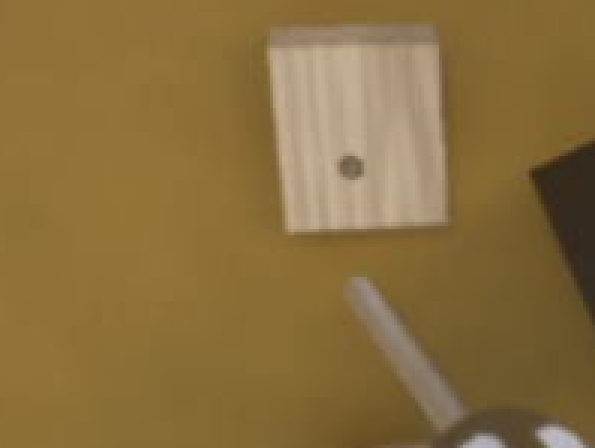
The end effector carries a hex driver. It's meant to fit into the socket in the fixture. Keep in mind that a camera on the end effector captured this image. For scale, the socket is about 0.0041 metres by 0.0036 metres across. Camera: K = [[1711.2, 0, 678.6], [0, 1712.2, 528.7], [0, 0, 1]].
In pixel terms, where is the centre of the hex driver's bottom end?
(356, 287)
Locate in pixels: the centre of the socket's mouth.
(351, 168)
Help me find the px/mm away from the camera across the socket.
6.8
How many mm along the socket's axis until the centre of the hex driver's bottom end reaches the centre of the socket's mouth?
Hard to tell when looking along the axis: roughly 4 to 31 mm. A look from the side would settle it.
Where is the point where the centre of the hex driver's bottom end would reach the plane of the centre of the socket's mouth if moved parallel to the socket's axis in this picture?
(352, 246)
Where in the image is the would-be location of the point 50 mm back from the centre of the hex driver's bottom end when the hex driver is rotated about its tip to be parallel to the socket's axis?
(367, 430)
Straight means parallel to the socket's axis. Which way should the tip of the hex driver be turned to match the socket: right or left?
Right
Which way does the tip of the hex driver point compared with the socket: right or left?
Left
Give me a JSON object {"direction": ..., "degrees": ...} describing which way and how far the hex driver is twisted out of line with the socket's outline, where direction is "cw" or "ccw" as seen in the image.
{"direction": "ccw", "degrees": 21}
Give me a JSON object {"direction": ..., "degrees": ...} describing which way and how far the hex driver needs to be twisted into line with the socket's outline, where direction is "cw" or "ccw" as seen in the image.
{"direction": "cw", "degrees": 21}
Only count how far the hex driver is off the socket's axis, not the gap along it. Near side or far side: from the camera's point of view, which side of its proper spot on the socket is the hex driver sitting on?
Far side
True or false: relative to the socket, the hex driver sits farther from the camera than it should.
True
